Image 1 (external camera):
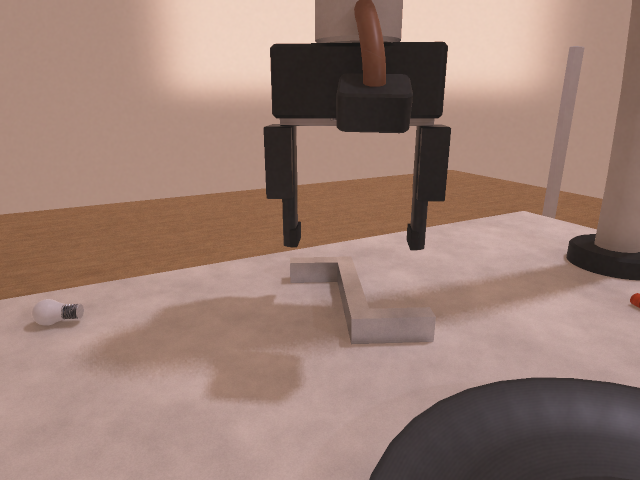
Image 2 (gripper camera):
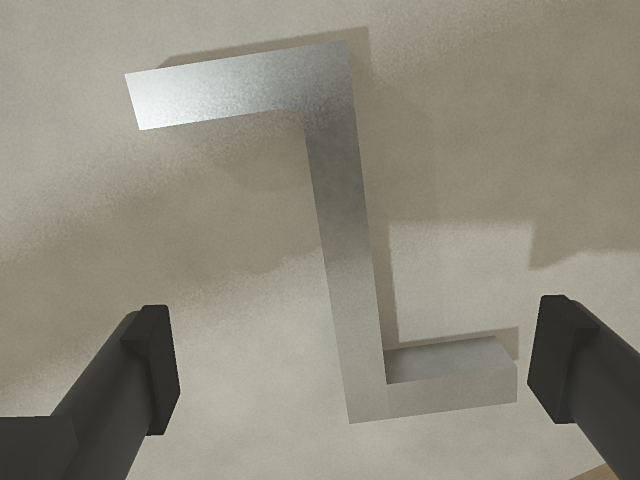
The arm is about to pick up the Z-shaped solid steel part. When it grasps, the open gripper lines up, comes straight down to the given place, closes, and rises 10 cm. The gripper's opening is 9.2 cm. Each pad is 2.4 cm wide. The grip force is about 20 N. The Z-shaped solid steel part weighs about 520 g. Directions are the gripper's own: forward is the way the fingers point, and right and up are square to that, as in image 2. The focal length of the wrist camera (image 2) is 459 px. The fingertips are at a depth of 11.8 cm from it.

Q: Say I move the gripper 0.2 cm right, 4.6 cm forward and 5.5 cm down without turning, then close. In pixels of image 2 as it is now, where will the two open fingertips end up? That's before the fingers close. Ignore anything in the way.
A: [230, 403] and [465, 396]

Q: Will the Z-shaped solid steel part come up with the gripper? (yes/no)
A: no

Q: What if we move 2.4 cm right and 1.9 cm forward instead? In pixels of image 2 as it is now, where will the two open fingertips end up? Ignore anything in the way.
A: [275, 312] and [584, 304]

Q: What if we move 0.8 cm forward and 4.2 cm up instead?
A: [162, 183] and [542, 175]

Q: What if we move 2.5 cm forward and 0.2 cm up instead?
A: [196, 298] and [496, 291]
